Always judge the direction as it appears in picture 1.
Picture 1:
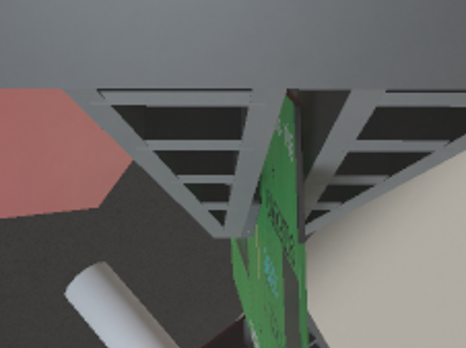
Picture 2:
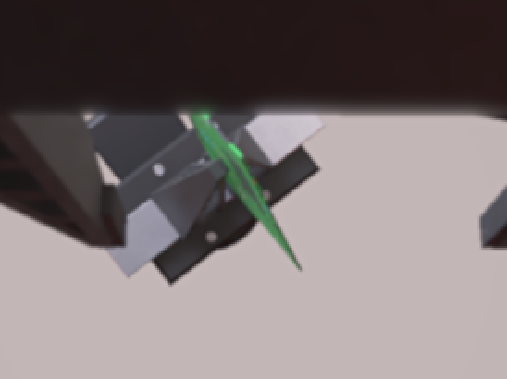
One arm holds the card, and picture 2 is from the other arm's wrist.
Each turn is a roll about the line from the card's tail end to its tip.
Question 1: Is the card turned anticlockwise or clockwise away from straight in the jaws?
Anticlockwise
